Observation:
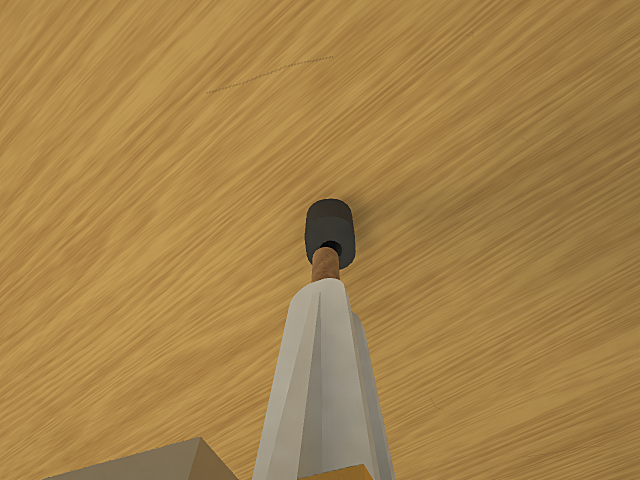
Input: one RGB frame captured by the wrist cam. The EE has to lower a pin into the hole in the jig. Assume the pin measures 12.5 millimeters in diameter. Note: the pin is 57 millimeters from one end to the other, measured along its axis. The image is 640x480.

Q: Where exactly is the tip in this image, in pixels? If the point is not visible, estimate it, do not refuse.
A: [325, 256]
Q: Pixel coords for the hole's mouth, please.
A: [330, 251]
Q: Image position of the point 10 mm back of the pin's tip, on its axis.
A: [325, 267]
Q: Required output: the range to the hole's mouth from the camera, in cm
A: 22.6 cm
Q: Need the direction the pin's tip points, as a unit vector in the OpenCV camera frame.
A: [0.01, -0.44, 0.90]
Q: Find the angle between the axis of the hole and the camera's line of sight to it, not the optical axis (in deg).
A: 30
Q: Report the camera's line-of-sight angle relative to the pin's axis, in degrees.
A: 28
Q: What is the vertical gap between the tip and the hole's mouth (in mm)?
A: 29.7
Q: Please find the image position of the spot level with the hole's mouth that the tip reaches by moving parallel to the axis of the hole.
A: [325, 229]
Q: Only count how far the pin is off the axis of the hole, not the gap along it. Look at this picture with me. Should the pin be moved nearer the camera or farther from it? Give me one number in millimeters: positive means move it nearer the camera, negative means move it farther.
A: -14.4 mm
